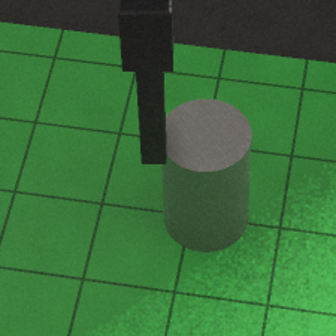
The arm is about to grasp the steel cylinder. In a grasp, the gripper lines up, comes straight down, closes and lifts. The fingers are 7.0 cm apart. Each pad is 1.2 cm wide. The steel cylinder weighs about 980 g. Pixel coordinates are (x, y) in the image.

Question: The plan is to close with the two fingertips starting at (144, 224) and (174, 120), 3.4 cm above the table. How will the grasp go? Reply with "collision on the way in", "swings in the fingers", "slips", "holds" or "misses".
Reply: slips
